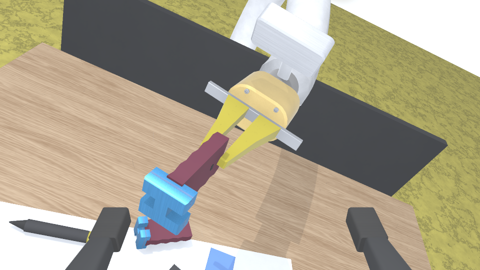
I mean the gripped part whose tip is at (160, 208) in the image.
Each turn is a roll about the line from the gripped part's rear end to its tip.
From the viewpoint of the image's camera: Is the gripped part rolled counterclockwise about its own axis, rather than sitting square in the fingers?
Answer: Yes
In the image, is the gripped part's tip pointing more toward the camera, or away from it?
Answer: Toward
